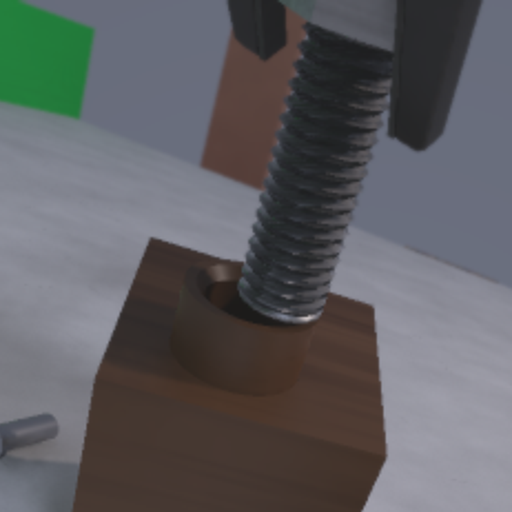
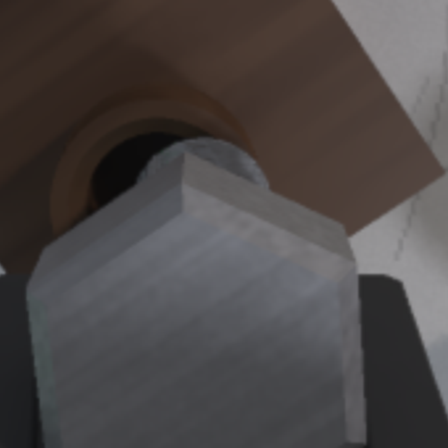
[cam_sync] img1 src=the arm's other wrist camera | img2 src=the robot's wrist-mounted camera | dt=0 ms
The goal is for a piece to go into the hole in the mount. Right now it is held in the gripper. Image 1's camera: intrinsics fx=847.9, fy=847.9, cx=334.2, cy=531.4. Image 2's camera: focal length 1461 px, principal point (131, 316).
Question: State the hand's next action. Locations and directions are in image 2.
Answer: Shift the piece 5.2 mm left and 0.7 mm down in the image. Then push it straight in.
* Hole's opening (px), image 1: (253, 294)
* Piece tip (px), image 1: (279, 301)
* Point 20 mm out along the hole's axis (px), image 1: (284, 186)
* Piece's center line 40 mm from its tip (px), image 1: (348, 59)
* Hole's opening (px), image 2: (157, 207)
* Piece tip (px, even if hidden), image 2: (203, 204)
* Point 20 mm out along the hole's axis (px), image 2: (155, 250)
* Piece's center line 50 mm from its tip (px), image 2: (198, 337)
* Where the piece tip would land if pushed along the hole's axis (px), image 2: (203, 201)
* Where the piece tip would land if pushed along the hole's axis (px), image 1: (277, 308)
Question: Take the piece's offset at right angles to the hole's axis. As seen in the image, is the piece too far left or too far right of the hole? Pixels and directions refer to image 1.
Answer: Too far right
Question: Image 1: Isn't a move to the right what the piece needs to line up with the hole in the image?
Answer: No
